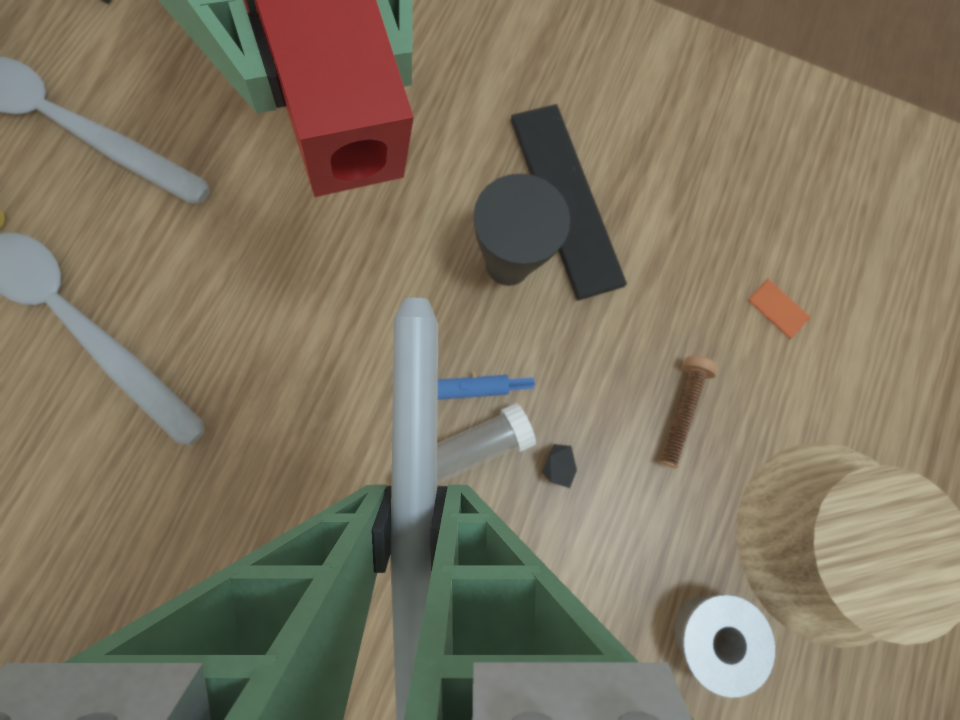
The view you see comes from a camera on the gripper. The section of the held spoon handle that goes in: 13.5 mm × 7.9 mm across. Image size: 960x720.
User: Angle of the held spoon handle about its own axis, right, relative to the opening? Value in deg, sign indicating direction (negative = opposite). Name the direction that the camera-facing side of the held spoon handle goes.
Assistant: -12

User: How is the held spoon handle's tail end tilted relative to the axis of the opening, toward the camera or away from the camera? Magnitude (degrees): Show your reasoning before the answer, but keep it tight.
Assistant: If it were straight, the held spoon handle would be seen about 81° from end-on
It's seen about 80° from end-on
Its tail end leans 81 - 80 = 1° toward the camera, so its leading end points away from the camera
So: 1 degree toward

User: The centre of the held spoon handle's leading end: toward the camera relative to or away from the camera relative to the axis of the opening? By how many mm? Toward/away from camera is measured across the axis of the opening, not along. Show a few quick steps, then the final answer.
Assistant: Leading end at (416, 301), opening at (359, 161)
Gap along the axis ≈ 30.8 mm
Pushed straight in, it lands at (369, 152)
Its miss has a component of 6.1 px toward the camera
Scale that way ≈ 2.26 px/mm
Offset = 6.1 / 2.26 = 2.7 mm
So: 2.7 mm toward

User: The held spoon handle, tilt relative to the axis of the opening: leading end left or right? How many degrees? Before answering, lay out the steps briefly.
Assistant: Leading end at (416, 301)
50 mm back along its center line: (413, 565)
If it were straight, that would be at (495, 548)
The difference has a component of 82.3 px left
At about 5.32 px/mm, that's 82.3 / 5.32 = 15.5 mm
Its tail end leans asin(15.5 / 50) = 18° that way, so its leading end points right
So: 18 degrees right

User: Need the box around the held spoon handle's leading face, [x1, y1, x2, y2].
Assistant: [403, 297, 429, 305]

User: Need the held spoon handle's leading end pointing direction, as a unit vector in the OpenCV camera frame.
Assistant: [0.00, -1.00, 0.07]

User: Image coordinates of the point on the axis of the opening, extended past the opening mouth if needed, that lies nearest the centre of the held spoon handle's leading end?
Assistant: (405, 307)
